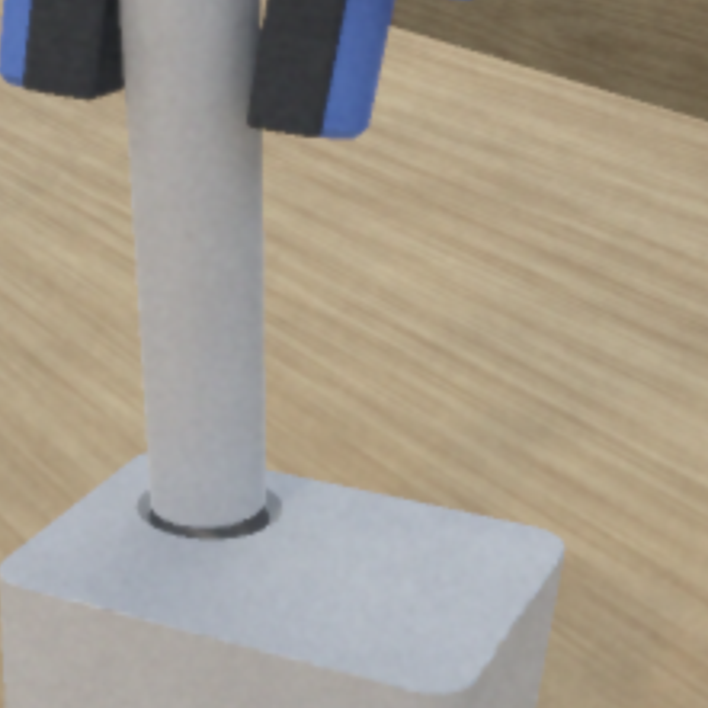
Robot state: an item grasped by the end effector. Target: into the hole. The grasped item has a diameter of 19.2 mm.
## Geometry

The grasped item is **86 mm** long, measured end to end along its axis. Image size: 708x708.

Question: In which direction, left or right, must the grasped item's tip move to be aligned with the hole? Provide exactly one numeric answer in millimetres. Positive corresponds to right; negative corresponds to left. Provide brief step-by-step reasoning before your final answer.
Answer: Bottom at (208, 504), hole at (209, 506)
Gap along the axis ≈ 0.8 mm
Pushed straight in, it lands at (208, 508)
Its miss has a component of 1.0 px left
Scale that way ≈ 6.02 px/mm
Offset = 1.0 / 6.02 = 0.2 mm
Answer: 0.2
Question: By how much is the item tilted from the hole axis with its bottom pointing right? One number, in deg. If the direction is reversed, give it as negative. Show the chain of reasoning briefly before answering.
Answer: Bottom at (208, 504)
50 mm back along its center line: (197, 195)
If it were straight, that would be at (219, 191)
The difference has a component of 22.3 px left
At about 6.83 px/mm, that's 22.3 / 6.83 = 3.3 mm
Its tail end leans asin(3.3 / 50) = 4° that way, so its bottom points right
Answer: 4
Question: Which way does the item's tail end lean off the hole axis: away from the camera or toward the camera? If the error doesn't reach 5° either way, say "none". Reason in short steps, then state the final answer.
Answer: Bottom at (208, 504)
50 mm back along its center line: (197, 195)
If it were straight, that would be at (219, 191)
The difference has a component of 3.0 px toward the camera
At about 1.93 px/mm, that's 3.0 / 1.93 = 1.6 mm
Its tail end leans asin(1.6 / 50) = 2° that way, so its bottom points away from the camera
Answer: none
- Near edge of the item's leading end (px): (207, 529)
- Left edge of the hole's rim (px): (148, 505)
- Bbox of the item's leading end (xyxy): [156, 480, 260, 529]
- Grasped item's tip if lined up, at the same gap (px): (209, 502)
